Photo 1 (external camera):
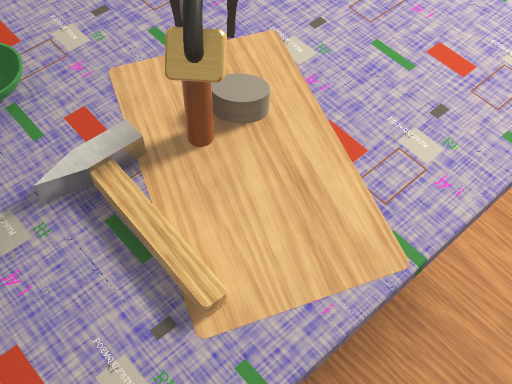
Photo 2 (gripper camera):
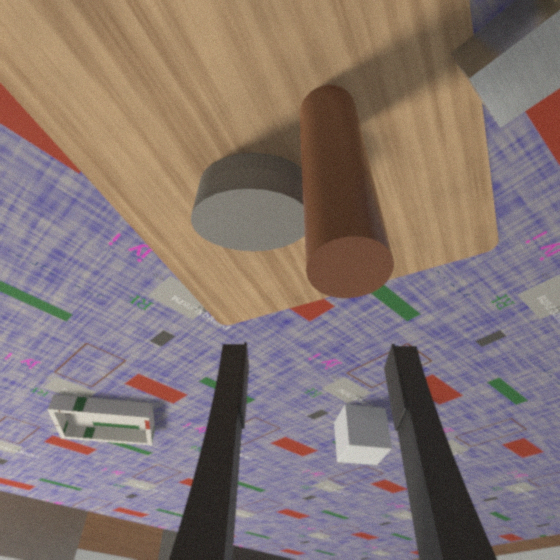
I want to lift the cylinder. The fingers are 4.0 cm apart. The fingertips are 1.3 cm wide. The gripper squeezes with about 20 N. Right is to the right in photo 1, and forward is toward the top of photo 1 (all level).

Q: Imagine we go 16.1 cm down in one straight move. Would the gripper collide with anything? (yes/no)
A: yes
